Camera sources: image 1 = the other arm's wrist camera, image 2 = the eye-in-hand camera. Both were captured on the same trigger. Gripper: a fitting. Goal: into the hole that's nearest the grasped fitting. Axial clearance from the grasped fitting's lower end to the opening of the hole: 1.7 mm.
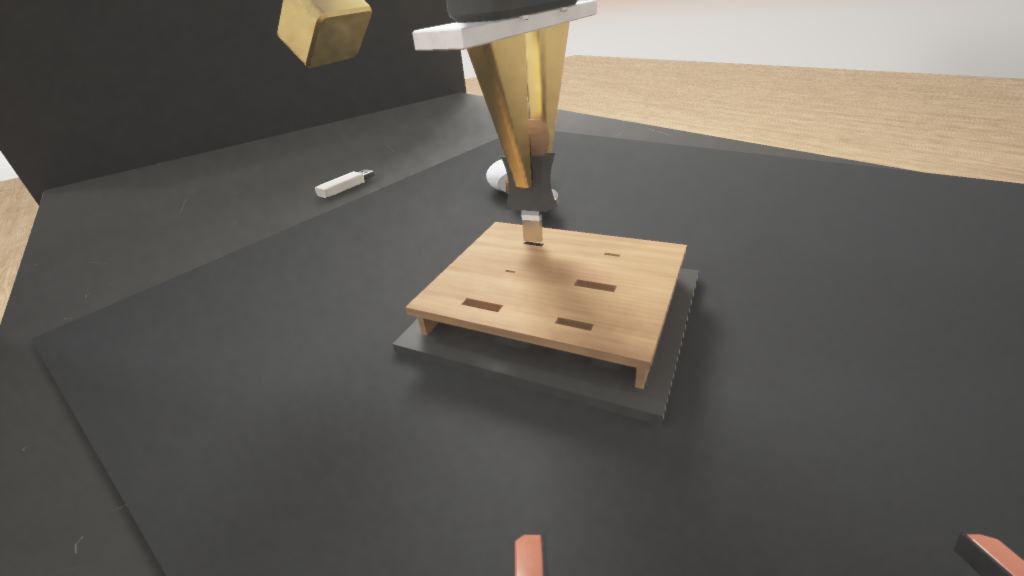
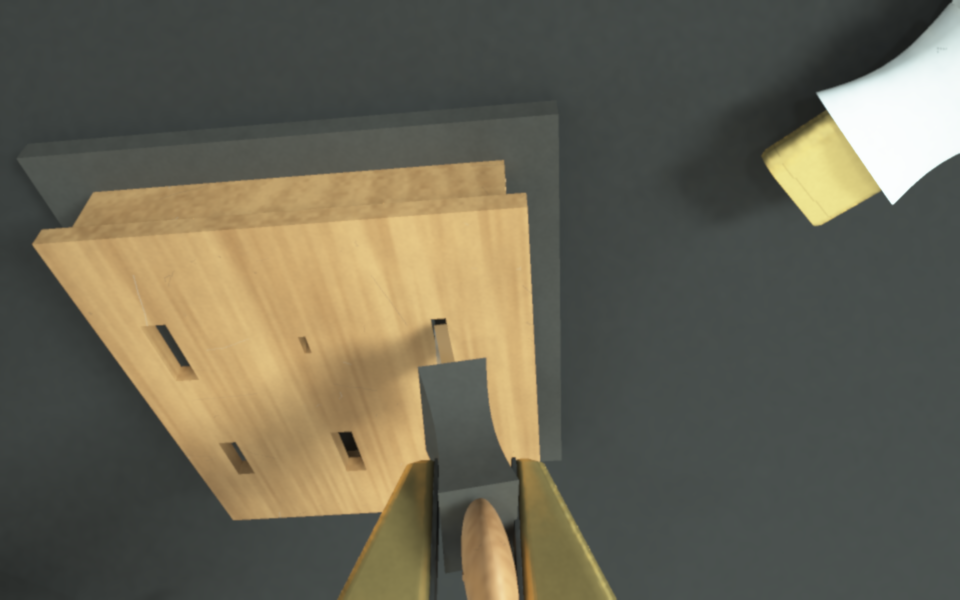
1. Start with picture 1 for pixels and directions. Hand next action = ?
Swing the fitting's rear end 11° toward the viewer, pivoting on its leading end. Turn it 5° anticlockwise, as seen from its rear end. Then guide it straight in.
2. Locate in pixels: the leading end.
(533, 240)
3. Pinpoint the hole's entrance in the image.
(533, 243)
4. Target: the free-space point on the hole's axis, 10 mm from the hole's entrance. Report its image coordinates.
(532, 226)
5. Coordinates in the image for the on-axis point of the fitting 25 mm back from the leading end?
(530, 191)
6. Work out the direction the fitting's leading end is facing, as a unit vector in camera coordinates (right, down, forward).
[0.08, 0.92, 0.38]
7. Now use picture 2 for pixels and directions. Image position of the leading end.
(441, 341)
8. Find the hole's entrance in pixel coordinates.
(441, 336)
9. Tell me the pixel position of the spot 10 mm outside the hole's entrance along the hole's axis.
(440, 375)
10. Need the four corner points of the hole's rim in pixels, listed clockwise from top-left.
(430, 319), (445, 318), (452, 352), (437, 353)
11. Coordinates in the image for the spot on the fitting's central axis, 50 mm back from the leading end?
(488, 575)
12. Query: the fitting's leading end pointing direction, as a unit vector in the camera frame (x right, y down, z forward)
[-0.19, -0.65, 0.74]
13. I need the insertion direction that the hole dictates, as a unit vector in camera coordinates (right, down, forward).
[-0.02, -0.72, 0.69]
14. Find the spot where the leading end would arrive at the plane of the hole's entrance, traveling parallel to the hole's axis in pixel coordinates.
(441, 335)
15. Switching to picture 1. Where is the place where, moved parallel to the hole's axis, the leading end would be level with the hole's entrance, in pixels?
(533, 243)
